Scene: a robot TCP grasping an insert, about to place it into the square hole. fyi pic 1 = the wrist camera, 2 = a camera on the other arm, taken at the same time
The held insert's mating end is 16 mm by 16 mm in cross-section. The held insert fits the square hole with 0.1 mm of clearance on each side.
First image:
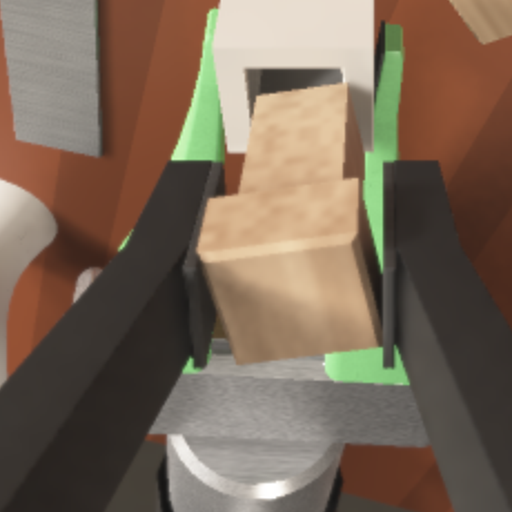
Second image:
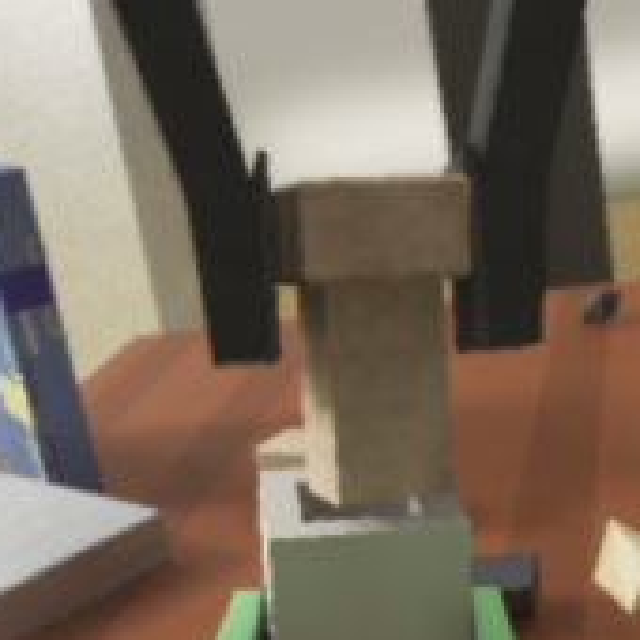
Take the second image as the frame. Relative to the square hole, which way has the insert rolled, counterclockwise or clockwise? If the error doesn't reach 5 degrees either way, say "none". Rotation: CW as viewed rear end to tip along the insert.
Counterclockwise
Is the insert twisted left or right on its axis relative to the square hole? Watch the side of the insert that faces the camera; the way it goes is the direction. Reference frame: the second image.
Right
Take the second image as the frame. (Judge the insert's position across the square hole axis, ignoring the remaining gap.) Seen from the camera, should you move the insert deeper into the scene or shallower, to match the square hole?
Deeper
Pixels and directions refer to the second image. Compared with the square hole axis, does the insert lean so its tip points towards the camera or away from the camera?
Towards
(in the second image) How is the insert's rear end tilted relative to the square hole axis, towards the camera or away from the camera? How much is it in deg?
11 degrees away
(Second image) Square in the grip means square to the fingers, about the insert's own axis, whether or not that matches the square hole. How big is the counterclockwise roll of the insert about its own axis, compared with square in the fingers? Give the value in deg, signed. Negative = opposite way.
10
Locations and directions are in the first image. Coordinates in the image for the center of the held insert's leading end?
x=311, y=126
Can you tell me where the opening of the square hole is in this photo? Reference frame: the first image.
x=296, y=102
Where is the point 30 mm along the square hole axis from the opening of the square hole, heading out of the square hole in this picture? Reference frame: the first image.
x=284, y=247
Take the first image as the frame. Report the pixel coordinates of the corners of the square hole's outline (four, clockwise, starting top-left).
x=245, y=69, x=342, y=69, x=344, y=133, x=253, y=133
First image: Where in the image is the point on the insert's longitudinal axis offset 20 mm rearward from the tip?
x=304, y=202
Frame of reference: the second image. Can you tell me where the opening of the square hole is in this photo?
x=358, y=496
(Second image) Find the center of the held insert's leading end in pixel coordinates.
x=379, y=491
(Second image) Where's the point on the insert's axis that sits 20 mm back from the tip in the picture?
x=371, y=345
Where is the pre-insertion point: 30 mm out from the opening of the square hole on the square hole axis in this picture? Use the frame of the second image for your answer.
x=350, y=284
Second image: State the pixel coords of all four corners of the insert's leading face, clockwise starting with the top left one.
x=308, y=489, x=417, y=478, x=454, y=493, x=338, y=506
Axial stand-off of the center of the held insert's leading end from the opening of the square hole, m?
0.002 m
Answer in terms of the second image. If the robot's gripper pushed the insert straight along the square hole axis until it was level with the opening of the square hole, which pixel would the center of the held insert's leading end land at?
x=380, y=504
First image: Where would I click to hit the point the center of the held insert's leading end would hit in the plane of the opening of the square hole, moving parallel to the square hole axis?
x=312, y=117
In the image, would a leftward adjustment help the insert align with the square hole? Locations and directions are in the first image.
Yes
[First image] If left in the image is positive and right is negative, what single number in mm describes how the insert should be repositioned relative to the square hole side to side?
+3 mm
